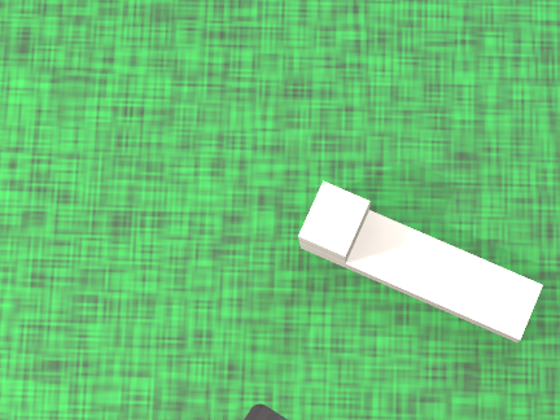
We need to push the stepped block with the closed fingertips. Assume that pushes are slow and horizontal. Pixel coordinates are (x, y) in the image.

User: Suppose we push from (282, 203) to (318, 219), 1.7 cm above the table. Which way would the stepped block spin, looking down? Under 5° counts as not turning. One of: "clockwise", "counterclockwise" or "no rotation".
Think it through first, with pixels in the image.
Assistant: In the image, it goes mostly right.
The center of mass is at (398, 255).
The push's line passes through the center of mass.
Pushing right, through the center of mass, slides it with almost no turn.
Answer: no rotation
